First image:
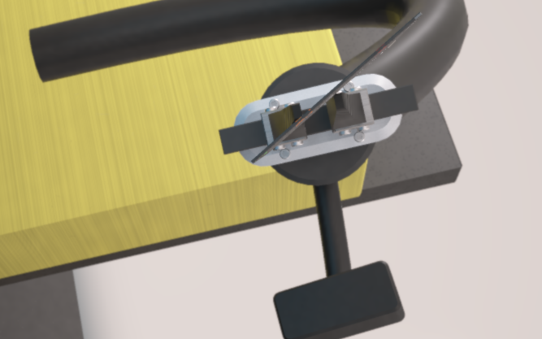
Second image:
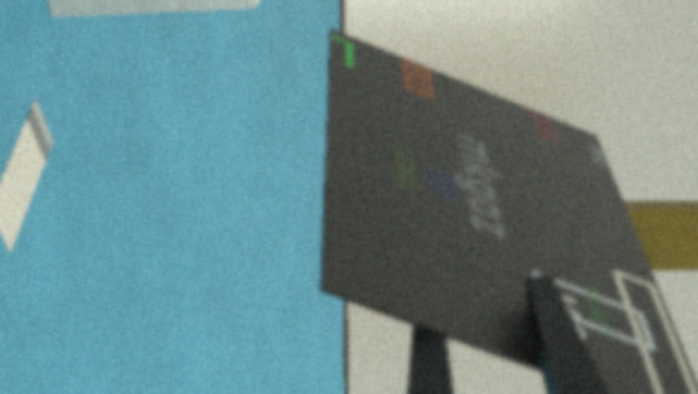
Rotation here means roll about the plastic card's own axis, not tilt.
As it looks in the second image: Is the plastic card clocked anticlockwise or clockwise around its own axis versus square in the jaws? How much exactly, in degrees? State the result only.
clockwise, 29°
